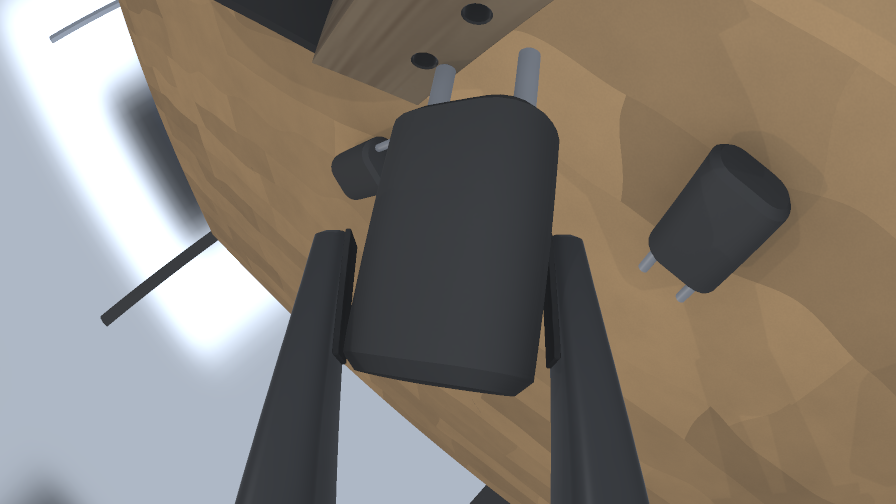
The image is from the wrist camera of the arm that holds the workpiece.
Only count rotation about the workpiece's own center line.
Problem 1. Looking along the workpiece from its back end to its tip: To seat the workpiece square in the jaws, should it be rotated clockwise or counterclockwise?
clockwise
